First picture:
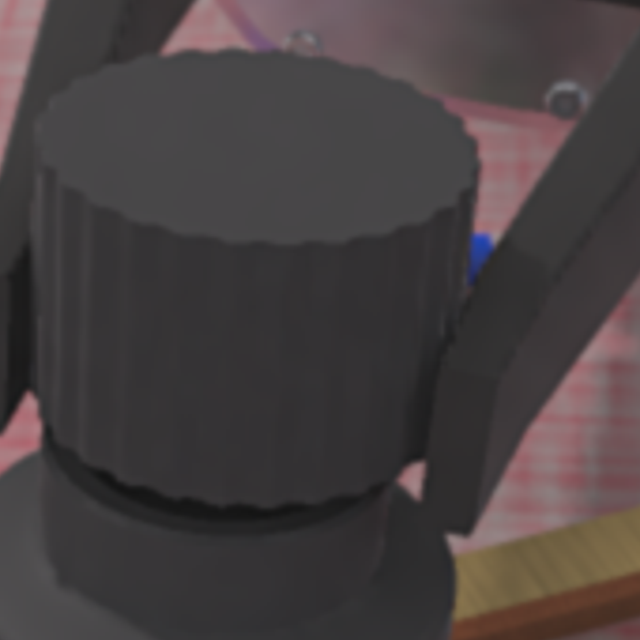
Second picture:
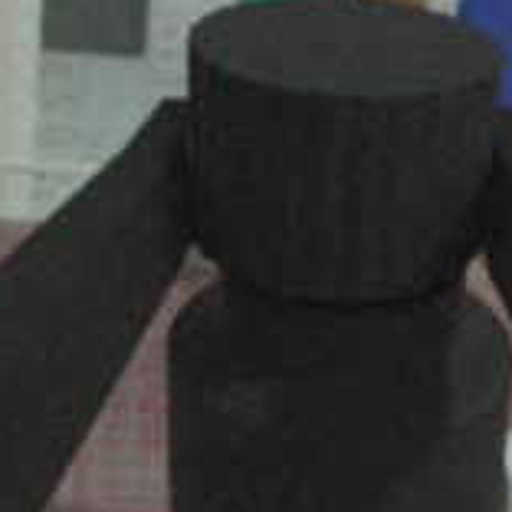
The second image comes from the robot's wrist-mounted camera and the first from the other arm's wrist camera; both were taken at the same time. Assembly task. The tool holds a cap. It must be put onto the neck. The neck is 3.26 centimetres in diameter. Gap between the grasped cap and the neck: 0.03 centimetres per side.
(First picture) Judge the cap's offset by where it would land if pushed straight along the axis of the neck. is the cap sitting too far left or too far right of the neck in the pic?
too far right

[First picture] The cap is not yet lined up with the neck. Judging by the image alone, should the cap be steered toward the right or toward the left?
Toward the left

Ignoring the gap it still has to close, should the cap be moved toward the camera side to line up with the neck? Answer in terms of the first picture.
Yes

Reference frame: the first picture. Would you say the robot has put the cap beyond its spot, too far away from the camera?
Yes

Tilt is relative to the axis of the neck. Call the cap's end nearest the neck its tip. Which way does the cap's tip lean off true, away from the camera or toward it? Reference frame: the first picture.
Toward
